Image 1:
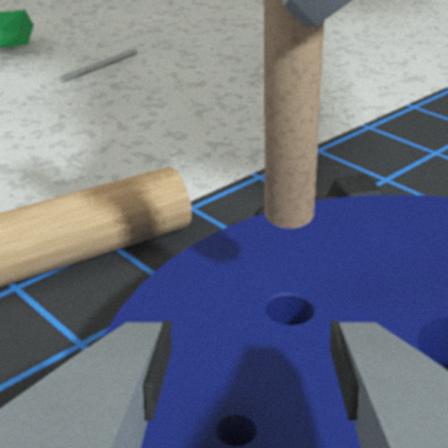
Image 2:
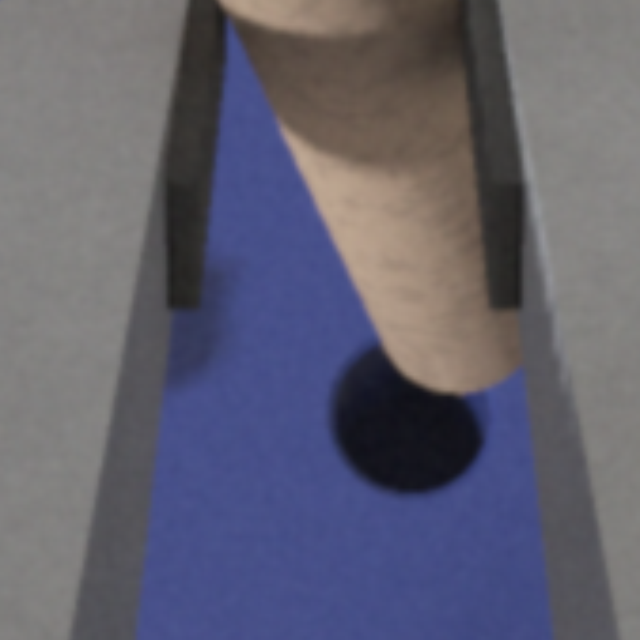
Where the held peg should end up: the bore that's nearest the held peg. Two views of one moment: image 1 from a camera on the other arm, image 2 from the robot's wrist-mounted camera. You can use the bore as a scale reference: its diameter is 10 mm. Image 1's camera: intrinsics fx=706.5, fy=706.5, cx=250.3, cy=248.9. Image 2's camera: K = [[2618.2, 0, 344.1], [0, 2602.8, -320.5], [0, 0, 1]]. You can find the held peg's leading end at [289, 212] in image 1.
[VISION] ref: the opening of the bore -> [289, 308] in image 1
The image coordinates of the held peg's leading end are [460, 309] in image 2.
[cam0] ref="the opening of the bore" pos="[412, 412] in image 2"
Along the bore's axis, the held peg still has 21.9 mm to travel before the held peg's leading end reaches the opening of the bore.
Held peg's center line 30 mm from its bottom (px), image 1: [292, 71]
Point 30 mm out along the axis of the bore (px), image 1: [298, 180]
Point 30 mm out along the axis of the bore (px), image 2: [424, 290]
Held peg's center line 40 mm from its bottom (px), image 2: [359, 38]
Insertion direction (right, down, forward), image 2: [0.00, 0.47, 0.88]
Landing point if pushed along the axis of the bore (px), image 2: [446, 395]
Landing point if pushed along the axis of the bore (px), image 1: [284, 301]
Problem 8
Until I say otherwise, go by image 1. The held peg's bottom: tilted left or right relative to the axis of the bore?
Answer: Right
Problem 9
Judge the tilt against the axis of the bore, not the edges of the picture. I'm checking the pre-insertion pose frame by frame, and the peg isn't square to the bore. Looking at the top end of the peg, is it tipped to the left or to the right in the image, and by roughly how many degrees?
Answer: To the left, about 1.5°
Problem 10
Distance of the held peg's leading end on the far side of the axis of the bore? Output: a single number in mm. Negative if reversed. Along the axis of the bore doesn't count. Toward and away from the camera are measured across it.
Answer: +2
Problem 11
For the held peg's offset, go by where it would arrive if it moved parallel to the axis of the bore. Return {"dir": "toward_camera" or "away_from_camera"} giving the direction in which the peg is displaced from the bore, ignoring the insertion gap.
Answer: {"dir": "away_from_camera"}
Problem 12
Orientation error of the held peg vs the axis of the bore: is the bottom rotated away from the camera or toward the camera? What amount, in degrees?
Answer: Away, 8.7°
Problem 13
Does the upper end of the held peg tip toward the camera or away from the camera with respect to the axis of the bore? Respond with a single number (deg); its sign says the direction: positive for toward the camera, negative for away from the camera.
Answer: +8.7
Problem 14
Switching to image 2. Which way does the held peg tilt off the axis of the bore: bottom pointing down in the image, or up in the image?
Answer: Down
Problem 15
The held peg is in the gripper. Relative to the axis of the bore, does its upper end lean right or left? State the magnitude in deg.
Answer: Left, 8.5°
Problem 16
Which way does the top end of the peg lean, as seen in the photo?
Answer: Left
